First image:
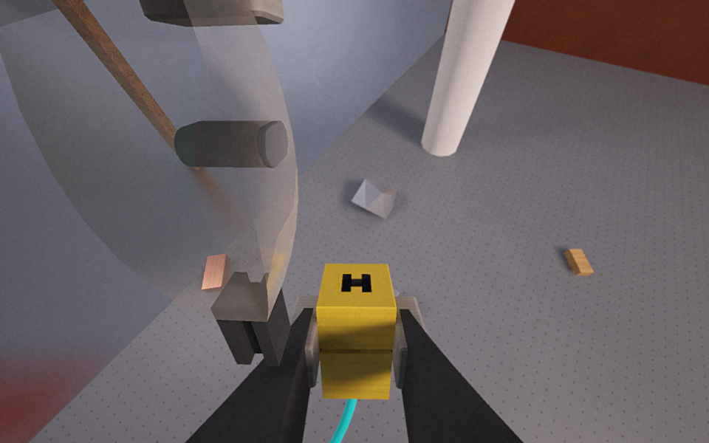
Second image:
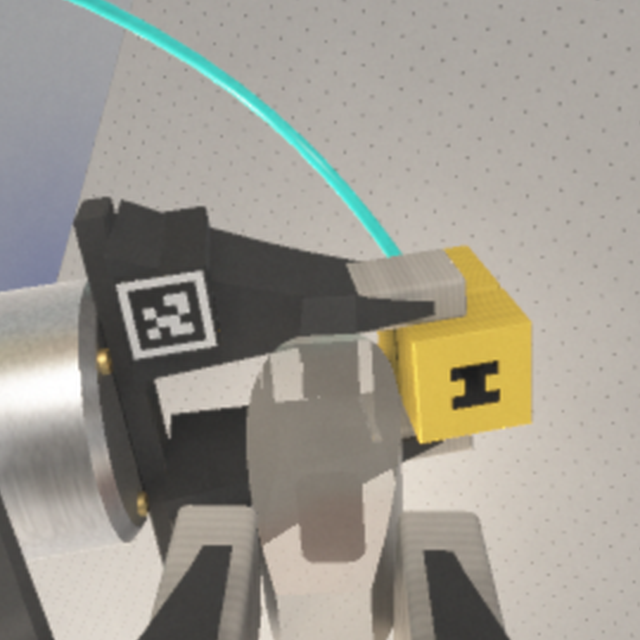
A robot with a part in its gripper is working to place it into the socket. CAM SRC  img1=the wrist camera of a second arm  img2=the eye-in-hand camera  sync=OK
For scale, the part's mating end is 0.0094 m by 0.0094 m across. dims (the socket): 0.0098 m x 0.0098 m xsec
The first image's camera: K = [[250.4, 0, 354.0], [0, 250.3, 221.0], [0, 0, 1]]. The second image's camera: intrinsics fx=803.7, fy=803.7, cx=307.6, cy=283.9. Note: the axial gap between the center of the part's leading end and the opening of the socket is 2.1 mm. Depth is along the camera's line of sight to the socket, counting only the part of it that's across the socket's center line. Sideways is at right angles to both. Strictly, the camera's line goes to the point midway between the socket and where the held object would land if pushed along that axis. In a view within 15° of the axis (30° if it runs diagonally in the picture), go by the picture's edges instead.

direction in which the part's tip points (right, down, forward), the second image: [0.03, -0.42, 0.91]
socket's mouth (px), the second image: [475, 385]
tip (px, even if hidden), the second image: [330, 318]

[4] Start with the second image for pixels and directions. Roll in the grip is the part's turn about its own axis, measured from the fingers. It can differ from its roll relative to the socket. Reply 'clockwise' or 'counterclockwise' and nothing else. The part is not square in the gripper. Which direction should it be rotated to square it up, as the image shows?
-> clockwise
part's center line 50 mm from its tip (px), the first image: [188, 119]
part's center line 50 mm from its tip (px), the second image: [328, 499]
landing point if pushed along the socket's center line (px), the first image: [267, 352]
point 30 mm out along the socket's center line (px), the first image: [357, 197]
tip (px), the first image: [266, 346]
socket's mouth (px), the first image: [356, 282]
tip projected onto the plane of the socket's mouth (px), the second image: [329, 313]

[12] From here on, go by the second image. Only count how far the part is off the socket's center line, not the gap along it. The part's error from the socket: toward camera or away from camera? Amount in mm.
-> Toward camera, 28.5 mm.

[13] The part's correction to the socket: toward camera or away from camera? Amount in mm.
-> Away from camera, 28.5 mm.
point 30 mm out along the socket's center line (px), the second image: [532, 480]
